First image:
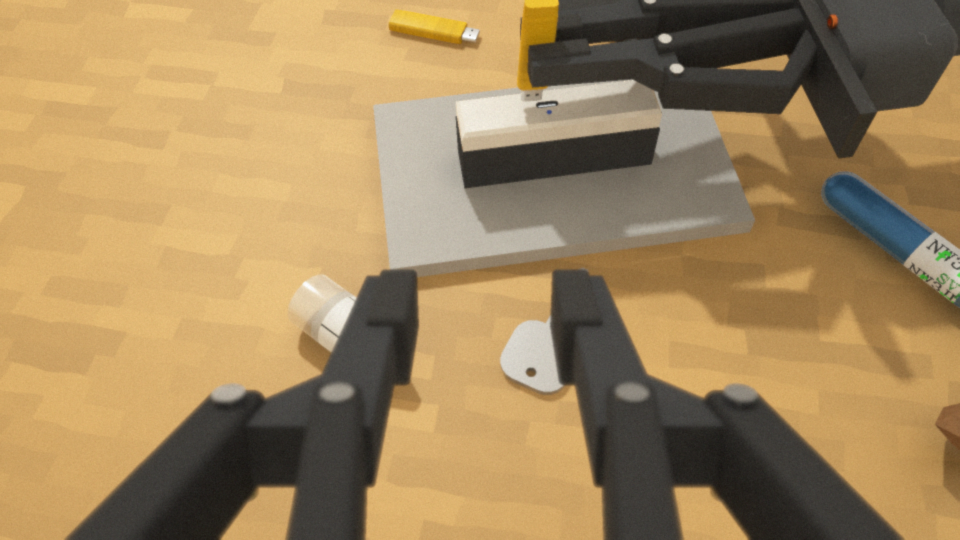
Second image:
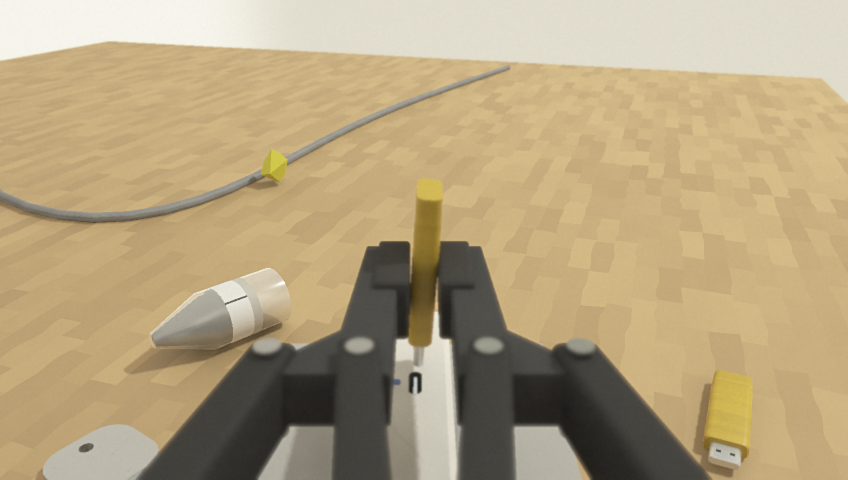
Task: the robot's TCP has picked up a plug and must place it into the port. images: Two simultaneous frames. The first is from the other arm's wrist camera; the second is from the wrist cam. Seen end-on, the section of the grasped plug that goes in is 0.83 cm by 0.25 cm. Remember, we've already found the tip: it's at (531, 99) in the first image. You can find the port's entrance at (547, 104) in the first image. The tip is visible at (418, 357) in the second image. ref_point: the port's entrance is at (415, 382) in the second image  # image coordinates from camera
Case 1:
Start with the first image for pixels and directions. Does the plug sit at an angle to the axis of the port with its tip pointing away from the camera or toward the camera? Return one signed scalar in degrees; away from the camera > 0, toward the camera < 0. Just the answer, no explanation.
-4

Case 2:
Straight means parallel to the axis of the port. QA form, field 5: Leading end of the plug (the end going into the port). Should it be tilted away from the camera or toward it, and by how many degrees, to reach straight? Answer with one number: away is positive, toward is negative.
4°

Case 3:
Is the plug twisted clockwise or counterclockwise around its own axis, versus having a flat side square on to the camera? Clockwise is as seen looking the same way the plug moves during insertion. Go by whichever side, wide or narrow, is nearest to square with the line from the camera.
Counterclockwise

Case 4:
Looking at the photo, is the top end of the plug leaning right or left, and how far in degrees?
Right, 3°

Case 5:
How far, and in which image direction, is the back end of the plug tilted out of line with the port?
3° to the right

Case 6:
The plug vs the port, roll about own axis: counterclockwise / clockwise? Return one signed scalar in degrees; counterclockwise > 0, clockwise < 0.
0

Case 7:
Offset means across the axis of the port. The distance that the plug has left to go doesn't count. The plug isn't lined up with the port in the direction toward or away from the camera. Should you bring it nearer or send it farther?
Farther

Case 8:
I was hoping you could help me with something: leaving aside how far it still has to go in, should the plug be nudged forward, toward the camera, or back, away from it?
back
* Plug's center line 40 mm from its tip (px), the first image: (540, 11)
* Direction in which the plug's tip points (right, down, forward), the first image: [-0.03, 0.59, 0.80]
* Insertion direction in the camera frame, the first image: [0.02, 0.54, 0.84]
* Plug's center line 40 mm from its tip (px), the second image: (428, 205)
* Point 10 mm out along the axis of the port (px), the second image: (415, 346)
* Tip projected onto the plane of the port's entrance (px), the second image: (418, 367)
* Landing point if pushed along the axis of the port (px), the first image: (531, 104)
